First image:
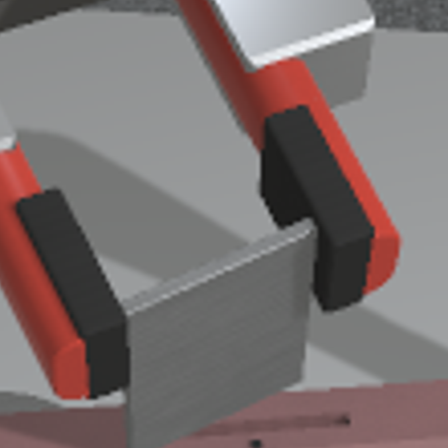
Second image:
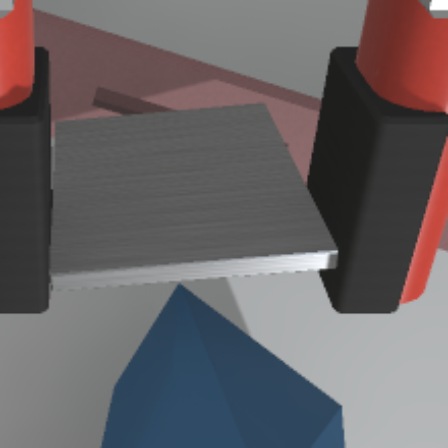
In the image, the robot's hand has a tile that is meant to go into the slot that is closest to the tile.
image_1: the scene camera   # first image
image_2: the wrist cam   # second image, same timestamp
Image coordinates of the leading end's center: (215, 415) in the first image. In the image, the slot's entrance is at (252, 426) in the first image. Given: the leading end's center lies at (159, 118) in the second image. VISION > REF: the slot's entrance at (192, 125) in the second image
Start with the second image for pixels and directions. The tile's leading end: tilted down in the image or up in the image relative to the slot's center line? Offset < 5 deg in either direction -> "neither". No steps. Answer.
up

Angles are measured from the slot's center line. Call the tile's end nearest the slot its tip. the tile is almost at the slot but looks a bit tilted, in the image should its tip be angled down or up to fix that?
its tip should be angled down.

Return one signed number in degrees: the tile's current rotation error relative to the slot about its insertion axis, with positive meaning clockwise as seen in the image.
-23

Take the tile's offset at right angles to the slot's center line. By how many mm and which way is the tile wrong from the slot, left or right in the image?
5.7 mm left

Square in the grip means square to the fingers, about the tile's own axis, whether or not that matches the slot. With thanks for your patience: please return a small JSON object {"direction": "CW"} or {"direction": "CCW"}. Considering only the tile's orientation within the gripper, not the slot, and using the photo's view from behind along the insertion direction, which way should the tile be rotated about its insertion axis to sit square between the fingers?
{"direction": "CW"}

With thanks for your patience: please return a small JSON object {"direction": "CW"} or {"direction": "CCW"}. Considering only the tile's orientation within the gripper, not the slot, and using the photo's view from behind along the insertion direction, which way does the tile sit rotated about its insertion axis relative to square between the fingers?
{"direction": "CCW"}

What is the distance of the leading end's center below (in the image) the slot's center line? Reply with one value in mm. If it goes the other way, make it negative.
-1.4

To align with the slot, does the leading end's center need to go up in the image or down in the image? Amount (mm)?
down, 1.4 mm

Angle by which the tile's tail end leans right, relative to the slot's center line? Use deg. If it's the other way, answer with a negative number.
-5

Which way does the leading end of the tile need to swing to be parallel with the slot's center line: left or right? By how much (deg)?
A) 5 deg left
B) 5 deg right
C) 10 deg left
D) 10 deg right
A
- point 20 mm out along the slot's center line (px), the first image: (251, 330)
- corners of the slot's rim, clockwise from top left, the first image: (153, 428), (347, 412), (350, 425), (155, 440)
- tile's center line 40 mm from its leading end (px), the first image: (219, 270)
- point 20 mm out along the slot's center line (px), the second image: (226, 145)
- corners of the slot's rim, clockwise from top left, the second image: (97, 86), (288, 144), (282, 162), (91, 105)
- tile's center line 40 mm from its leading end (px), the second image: (191, 265)
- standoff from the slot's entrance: 3.3 mm
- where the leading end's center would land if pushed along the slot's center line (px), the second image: (155, 116)
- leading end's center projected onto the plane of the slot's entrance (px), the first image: (216, 430)
